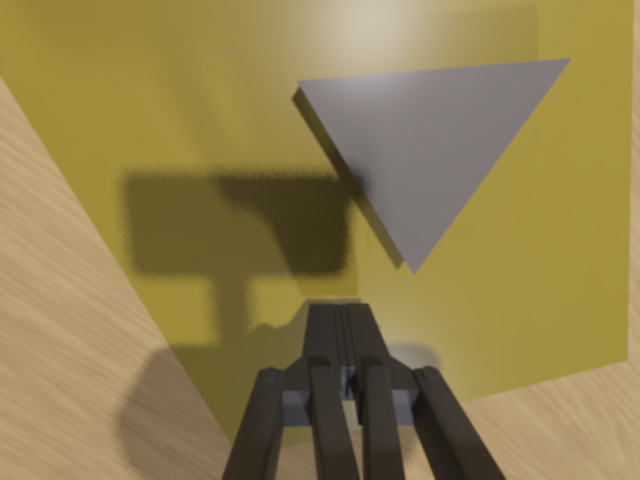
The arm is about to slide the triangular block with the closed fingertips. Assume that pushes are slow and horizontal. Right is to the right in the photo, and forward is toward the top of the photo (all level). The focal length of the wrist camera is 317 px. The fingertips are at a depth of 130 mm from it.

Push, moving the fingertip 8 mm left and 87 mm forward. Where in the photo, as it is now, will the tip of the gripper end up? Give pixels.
(317, 80)

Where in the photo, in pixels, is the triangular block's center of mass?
(418, 147)

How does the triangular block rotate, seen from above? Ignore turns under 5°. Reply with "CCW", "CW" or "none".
CW

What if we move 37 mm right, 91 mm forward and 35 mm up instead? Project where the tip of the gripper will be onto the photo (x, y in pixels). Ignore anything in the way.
(542, 39)
